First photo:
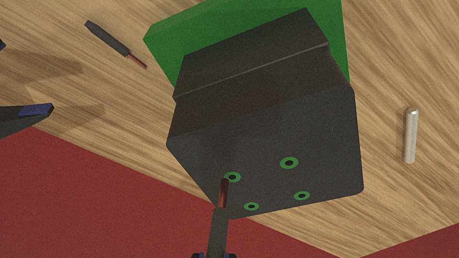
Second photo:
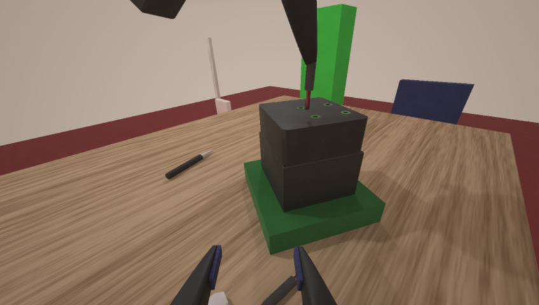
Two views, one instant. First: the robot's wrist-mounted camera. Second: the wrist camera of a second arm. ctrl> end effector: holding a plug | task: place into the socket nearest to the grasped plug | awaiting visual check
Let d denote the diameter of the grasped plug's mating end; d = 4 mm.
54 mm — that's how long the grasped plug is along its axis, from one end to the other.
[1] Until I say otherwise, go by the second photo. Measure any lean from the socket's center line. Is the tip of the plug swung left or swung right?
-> It's swung left.

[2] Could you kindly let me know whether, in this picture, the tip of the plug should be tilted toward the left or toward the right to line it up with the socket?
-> The tip should be tilted toward the right.

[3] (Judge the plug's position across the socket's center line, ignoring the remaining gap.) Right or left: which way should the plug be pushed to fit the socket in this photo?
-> It should be pushed to the right.

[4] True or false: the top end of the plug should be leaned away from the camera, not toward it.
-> True

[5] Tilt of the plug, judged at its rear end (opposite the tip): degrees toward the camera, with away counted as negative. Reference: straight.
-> 5°

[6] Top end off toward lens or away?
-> toward

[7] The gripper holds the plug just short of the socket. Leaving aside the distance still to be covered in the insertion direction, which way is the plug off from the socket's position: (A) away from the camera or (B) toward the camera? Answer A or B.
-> B

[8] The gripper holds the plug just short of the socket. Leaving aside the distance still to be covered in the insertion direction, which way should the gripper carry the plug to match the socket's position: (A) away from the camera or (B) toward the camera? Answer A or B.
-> A
